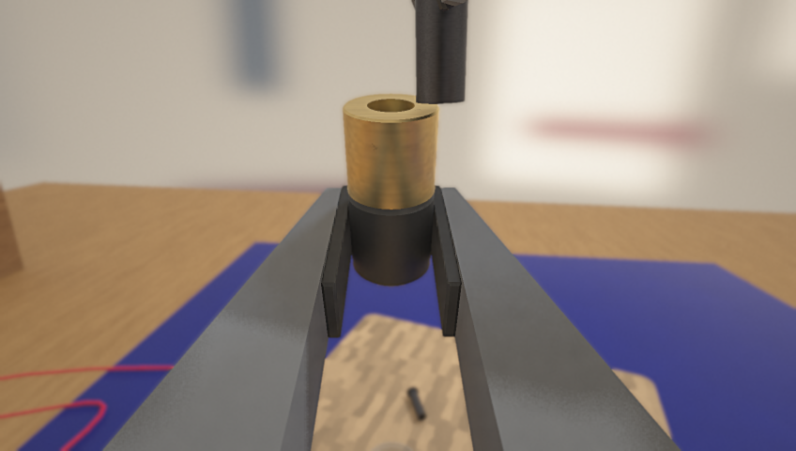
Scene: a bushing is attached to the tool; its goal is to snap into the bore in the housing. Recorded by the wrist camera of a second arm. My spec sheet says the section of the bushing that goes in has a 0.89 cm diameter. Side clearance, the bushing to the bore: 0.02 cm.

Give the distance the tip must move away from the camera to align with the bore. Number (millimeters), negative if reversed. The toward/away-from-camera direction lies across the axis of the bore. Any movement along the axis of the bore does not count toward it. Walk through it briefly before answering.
Tip at x=440, y=101, bore at x=390, y=105
Gap along the axis ≈ 2.1 mm
Pushed straight in, it lands at x=439, y=113
Its miss has a component of 7.1 px closer to the camera
Scale that way ≈ 1.53 px/mm
Offset = 7.1 / 1.53 = 4.6 mm
=> +4.6

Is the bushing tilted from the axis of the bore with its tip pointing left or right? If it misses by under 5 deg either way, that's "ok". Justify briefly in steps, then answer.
Tip at x=440, y=101
10 mm back along its center line: x=441, y=40
If it were straight, that would be at x=444, y=41
The difference has a component of 2.5 px left
At about 5.93 px/mm, that's 2.5 / 5.93 = 0.4 mm
Its rear end leans asin(0.4 / 10) = 2° that way, so its tip points right
=> ok

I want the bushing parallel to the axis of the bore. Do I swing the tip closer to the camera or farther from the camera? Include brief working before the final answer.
Tip at x=440, y=101
10 mm back along its center line: x=441, y=40
If it were straight, that would be at x=444, y=41
The difference has a component of 1.5 px farther from the camera
At about 0.91 px/mm, that's 1.5 / 0.91 = 1.6 mm
Its rear end leans asin(1.6 / 10) = 9° that way, so its tip points closer to the camera
=> Farther
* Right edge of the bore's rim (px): x=414, y=105
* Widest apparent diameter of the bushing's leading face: 49 px
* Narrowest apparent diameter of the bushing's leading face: 5 px
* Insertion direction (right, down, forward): [-0.01, 0.85, 0.53]
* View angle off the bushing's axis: 85 deg
